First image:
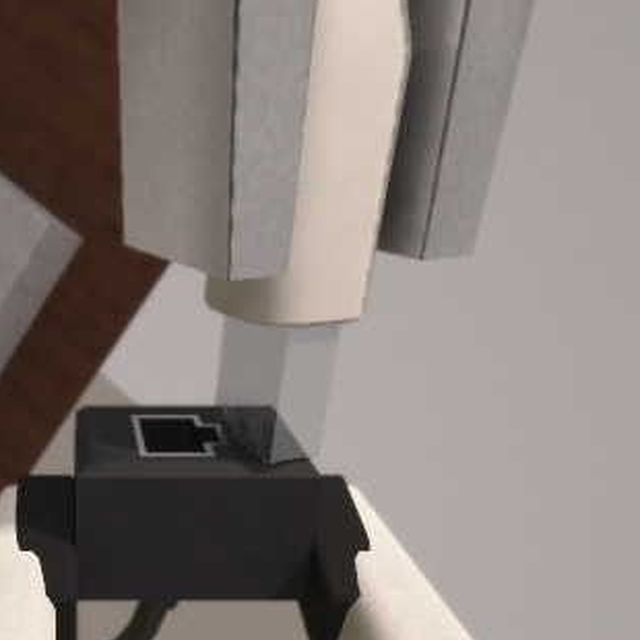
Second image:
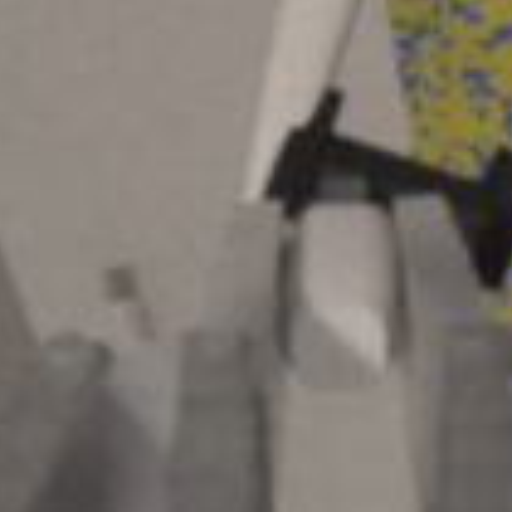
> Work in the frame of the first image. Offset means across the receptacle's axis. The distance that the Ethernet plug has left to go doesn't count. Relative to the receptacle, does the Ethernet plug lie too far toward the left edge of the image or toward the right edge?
It lies too far toward the right edge.
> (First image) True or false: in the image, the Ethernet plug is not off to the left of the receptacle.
True
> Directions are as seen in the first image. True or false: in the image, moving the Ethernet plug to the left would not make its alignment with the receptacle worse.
True
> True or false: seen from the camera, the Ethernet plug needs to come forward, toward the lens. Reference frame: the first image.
False
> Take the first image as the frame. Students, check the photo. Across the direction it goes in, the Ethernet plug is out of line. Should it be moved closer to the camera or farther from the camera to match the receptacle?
Farther
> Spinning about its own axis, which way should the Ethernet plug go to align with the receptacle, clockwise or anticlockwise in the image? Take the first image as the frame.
It should go clockwise.
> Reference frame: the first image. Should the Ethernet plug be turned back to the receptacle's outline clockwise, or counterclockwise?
clockwise
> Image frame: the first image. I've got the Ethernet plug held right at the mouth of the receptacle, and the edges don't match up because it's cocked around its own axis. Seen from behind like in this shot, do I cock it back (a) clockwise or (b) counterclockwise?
a
